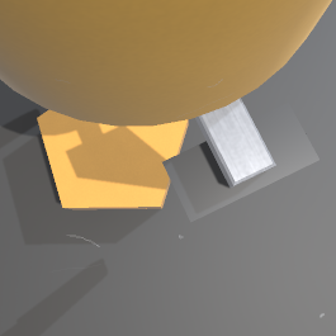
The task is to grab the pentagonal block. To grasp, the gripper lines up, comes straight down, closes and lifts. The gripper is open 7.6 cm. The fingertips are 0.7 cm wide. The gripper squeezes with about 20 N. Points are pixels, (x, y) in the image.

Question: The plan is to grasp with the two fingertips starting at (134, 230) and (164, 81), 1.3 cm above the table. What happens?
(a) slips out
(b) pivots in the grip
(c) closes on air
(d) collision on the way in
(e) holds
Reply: e
